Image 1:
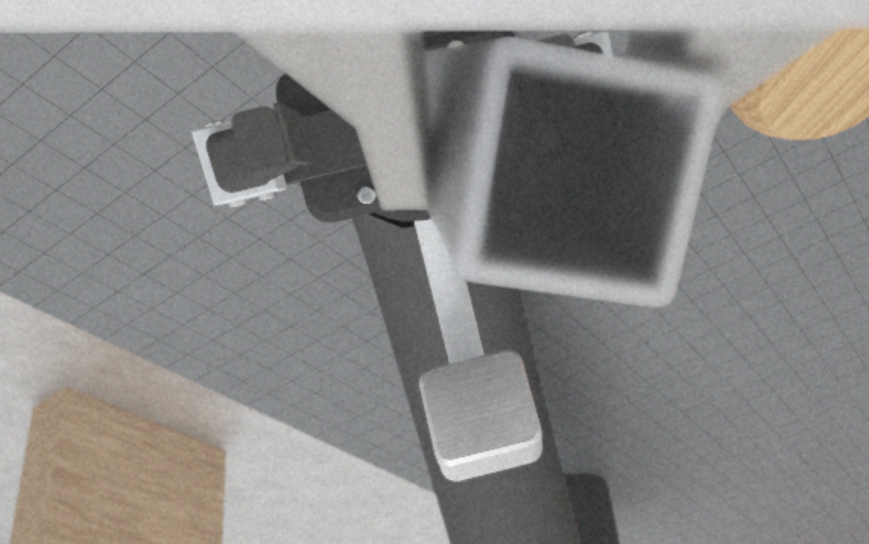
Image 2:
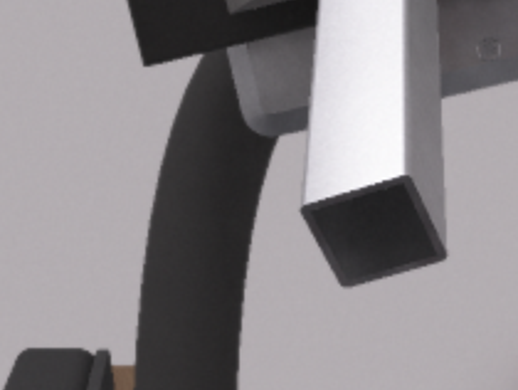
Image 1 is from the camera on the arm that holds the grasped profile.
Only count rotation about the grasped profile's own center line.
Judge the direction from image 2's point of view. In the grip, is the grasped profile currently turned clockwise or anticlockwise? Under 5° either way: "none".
Anticlockwise
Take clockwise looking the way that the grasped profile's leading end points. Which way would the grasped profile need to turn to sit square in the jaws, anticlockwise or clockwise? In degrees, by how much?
10° anticlockwise
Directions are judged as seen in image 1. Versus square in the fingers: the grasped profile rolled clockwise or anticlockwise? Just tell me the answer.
Clockwise
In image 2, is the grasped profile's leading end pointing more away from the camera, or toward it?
Toward
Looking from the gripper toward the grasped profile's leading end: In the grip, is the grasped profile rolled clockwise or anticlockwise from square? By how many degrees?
10° clockwise
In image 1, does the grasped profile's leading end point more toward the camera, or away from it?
Away
